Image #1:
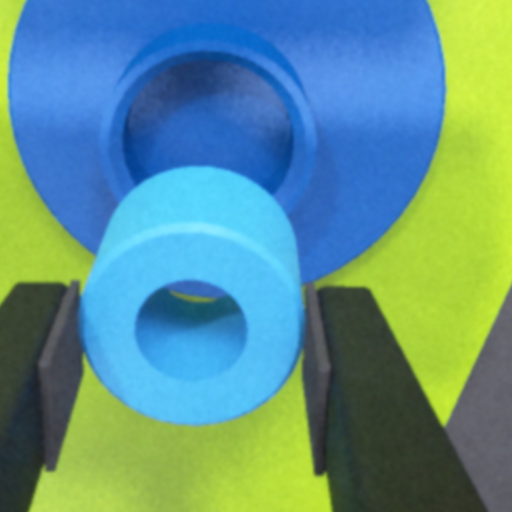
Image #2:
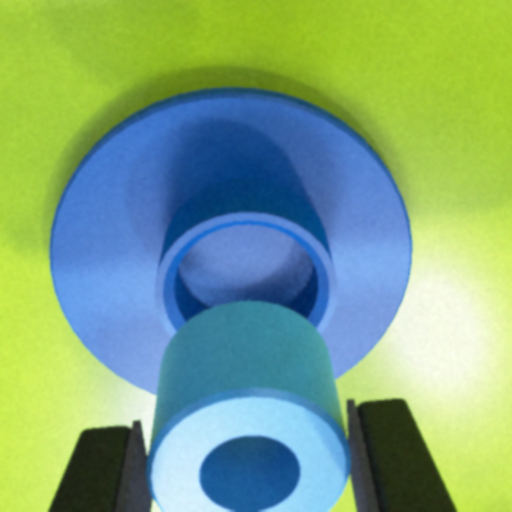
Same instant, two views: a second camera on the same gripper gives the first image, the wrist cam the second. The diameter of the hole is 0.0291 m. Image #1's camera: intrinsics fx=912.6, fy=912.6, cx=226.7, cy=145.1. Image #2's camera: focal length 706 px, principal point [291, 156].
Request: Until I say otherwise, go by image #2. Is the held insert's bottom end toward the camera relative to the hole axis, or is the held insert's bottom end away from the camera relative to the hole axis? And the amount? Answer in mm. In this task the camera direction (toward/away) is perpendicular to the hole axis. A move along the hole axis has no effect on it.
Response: 5.7 mm toward

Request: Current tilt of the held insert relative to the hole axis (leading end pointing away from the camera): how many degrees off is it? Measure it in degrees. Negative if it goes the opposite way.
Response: 0

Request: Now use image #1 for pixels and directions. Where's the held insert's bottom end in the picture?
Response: [199, 258]

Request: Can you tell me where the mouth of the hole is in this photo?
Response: [207, 147]

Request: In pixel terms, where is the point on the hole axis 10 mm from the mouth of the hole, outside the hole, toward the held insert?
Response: [205, 167]

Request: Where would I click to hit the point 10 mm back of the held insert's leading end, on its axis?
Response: [195, 292]

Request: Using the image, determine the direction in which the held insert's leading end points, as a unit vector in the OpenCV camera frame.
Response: [0.02, -0.31, 0.95]

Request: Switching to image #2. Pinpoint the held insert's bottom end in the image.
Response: [246, 373]

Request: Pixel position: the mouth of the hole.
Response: [247, 294]

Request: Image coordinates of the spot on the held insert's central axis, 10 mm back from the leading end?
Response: [248, 419]

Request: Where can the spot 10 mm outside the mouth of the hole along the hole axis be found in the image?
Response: [247, 324]

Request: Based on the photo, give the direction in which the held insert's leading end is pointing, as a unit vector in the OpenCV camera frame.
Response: [-0.08, -0.37, 0.93]

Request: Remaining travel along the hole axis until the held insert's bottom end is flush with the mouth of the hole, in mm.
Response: 31.1 mm

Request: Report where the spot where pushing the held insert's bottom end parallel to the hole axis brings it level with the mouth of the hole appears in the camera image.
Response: [244, 269]

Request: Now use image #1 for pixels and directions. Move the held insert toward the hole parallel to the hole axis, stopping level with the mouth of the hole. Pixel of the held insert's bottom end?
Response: [206, 180]

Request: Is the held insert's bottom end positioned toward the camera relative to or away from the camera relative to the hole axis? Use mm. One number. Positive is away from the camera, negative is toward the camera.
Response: 5.7

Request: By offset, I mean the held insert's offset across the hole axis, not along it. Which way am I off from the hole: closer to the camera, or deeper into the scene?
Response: Deeper into the scene.
